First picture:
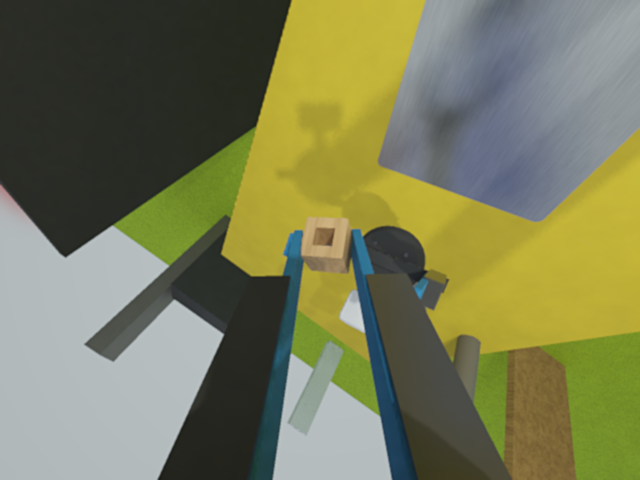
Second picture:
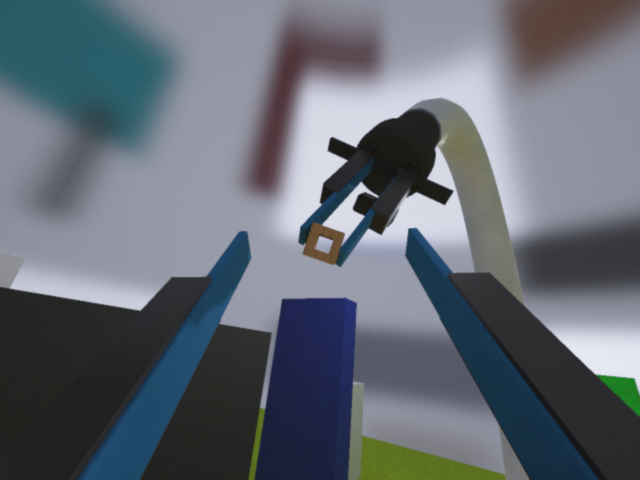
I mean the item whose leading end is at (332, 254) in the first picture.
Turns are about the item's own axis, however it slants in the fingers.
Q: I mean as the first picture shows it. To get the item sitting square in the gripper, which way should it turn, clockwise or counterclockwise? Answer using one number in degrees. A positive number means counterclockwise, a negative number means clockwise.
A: 11

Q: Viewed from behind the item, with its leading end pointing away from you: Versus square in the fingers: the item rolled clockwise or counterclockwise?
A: clockwise

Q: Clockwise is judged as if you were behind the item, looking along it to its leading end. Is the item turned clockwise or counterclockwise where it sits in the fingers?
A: clockwise

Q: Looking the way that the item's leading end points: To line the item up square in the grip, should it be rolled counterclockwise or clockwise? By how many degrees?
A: 11° counterclockwise
